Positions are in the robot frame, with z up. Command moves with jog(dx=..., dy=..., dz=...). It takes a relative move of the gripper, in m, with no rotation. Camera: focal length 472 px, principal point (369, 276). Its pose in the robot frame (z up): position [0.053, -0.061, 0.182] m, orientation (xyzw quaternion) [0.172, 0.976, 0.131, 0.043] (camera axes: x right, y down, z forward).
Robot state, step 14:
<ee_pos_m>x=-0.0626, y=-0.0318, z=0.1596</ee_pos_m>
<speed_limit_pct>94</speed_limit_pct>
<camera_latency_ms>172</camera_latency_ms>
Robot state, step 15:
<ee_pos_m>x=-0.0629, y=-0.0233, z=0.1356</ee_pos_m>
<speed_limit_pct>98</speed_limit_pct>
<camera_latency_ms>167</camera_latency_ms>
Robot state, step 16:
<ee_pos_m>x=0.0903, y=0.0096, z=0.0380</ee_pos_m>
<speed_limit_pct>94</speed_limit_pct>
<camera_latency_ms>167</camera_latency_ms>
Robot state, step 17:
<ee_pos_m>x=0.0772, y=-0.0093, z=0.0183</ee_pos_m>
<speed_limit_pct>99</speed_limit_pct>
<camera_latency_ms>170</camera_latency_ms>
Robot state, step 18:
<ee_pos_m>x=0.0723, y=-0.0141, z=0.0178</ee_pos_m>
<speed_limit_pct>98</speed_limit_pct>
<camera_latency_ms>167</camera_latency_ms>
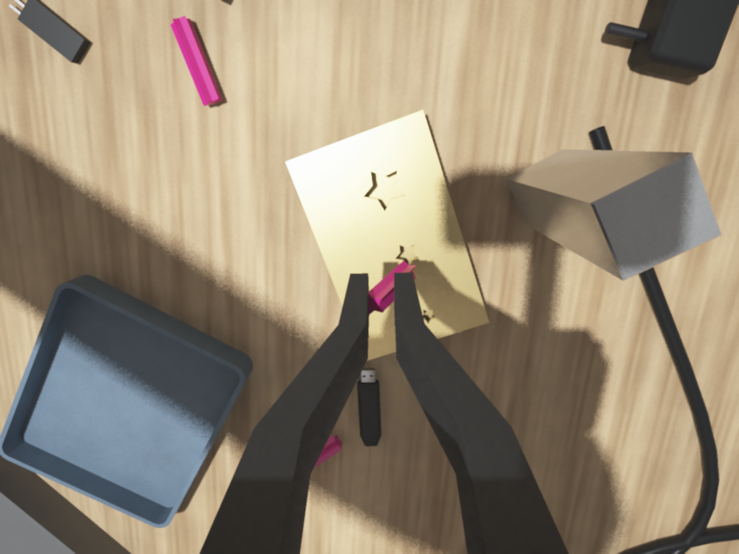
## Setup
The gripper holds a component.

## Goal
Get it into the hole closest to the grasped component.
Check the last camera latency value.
167 ms
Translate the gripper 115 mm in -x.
jog(dx=-0.1150, dy=0.0000, dz=0.0000)
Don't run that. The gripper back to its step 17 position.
jog(dx=0.0049, dy=0.0048, dz=0.0005)
